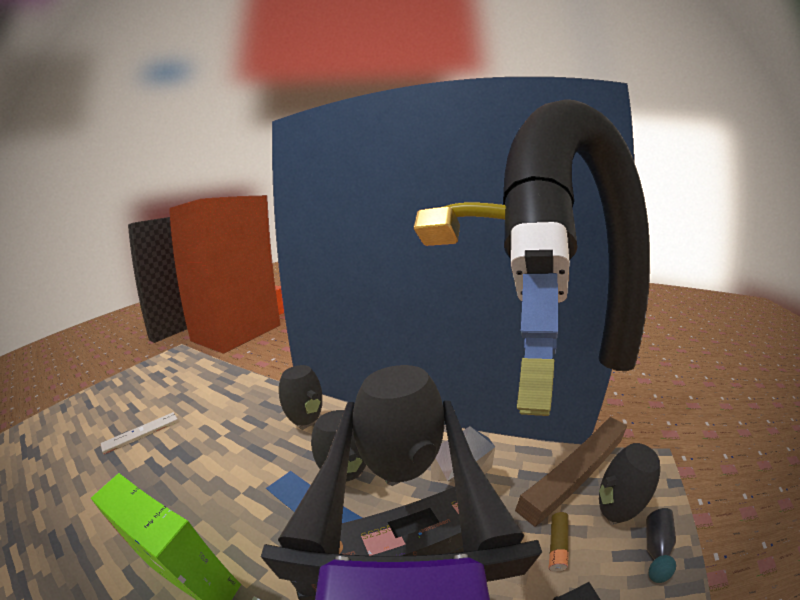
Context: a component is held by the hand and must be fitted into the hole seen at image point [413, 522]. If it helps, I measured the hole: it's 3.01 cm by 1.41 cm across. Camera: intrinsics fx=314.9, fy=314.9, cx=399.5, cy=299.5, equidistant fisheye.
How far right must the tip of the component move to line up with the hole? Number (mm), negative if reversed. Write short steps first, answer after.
Tip at [404, 474], hole at [413, 522]
Gap along the axis ≈ 29.2 mm
Pushed straight in, it lands at [405, 501]
Its miss has a component of 8.2 px left
Scale that way ≈ 1.54 px/mm
Offset = 8.2 / 1.54 = 5.3 mm
So: 5.3

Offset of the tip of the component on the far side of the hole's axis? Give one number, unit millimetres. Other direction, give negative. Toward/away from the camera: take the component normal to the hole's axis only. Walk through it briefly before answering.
Tip at [404, 474], hole at [413, 522]
Gap along the axis ≈ 29.2 mm
Pushed straight in, it lands at [405, 501]
Its miss has a component of 21.7 px away from the camera
Scale that way ≈ 1.17 px/mm
Offset = 21.7 / 1.17 = 18.5 mm
So: 18.5

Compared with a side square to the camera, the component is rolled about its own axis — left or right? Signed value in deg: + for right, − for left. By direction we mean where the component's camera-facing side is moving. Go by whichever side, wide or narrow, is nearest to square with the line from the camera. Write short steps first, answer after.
Across its tip, its midline runs from [388, 481] to [419, 466]
Square to the camera, that would run from [386, 475] to [421, 472]
So it's rolled about 26° right
So: 26

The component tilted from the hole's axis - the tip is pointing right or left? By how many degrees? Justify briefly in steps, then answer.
Tip at [404, 474]
50 mm back along its center line: [398, 413]
If it were straight, that would be at [402, 411]
The difference has a component of 3.7 px left
At about 1.9 px/mm, that's 3.7 / 1.9 = 1.9 mm
Its top leans asin(1.9 / 50) = 2° that way, so its tip points right
So: right, 2°

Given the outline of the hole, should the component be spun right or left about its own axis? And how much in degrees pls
left, 7°

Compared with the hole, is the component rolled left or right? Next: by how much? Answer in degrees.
right, 7°

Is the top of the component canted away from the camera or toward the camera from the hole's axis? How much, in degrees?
toward, 2°

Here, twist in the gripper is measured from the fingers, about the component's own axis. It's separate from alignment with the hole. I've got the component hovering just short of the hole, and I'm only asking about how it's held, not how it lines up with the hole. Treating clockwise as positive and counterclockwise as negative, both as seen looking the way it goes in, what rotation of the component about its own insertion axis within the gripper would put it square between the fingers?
29°

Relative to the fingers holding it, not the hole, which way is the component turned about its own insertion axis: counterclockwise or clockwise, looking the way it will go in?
Counterclockwise

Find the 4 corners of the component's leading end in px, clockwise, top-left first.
[384, 475], [415, 462], [423, 471], [392, 486]

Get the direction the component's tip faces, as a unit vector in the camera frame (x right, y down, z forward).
[0.07, 0.95, 0.32]
